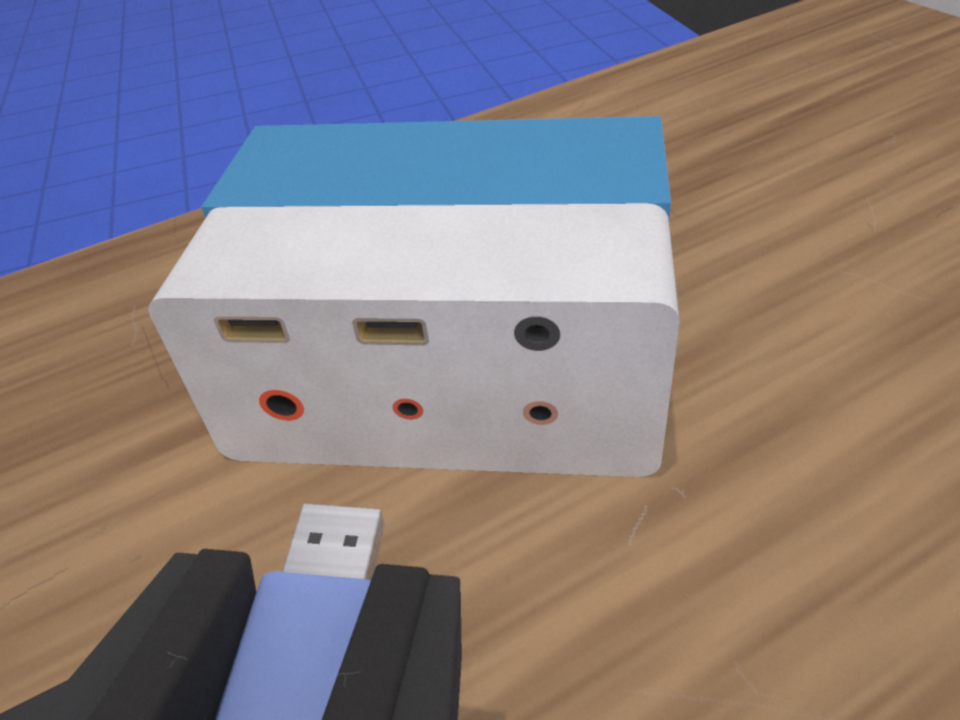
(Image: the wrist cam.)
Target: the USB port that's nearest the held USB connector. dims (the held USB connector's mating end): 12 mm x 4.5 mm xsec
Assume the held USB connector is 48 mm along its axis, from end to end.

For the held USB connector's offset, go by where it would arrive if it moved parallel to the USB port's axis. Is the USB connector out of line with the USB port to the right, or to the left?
right

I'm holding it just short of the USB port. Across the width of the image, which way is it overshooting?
To the right.

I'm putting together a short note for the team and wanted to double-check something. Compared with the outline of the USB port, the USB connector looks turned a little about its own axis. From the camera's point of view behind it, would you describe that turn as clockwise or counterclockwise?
Clockwise

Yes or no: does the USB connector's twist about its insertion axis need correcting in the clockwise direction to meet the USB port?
No

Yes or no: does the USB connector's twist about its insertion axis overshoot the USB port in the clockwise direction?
Yes

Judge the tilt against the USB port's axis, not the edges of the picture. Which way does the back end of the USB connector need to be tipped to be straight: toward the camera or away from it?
The back end needs to be tipped toward the camera.

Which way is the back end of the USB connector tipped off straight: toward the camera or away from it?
The back end is tipped away from the camera.

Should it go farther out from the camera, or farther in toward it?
Farther out from the camera, 1.1 mm.

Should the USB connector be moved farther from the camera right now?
Yes

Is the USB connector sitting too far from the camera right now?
No
